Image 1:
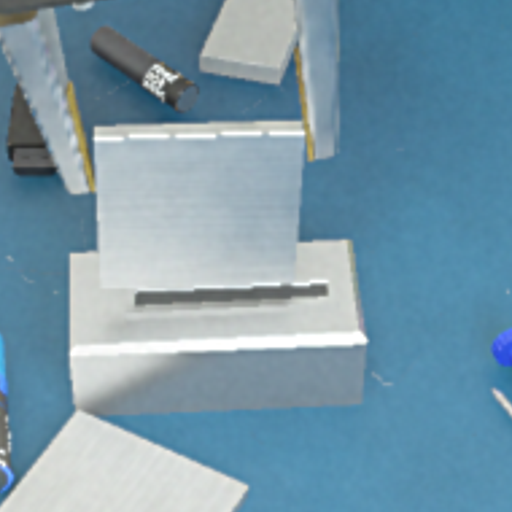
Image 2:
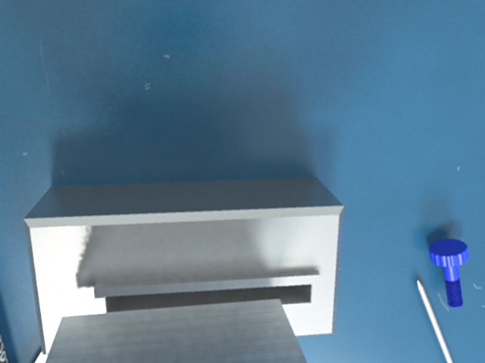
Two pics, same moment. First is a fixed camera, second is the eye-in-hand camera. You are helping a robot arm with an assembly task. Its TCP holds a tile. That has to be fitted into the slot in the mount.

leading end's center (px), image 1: (197, 280)
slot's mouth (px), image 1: (231, 293)
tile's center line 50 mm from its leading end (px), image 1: (198, 143)
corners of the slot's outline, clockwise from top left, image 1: (134, 291), (327, 282), (329, 295), (134, 305)
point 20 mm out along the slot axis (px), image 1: (231, 242)
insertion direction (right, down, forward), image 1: [0.06, 0.66, 0.75]
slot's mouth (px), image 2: (211, 299)
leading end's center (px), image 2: (174, 314)
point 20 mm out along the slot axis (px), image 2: (216, 347)
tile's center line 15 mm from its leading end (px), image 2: (175, 353)
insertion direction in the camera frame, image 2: [-0.12, -0.29, 0.95]
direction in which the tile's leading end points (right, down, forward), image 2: [-0.15, -0.29, 0.95]
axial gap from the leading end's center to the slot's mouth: 5.9 mm
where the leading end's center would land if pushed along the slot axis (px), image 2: (174, 302)
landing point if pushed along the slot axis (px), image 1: (197, 295)
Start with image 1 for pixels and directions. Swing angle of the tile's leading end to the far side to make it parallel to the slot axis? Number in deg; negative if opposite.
+0.1
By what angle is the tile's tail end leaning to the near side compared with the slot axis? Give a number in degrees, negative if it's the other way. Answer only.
-0.1
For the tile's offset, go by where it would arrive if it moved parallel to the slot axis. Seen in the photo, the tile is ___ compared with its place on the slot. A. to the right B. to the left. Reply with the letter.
B
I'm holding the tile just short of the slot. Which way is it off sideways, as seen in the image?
Left.
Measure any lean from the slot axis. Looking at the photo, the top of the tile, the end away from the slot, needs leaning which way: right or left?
left
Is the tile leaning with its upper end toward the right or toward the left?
Its upper end is leaning toward the right.
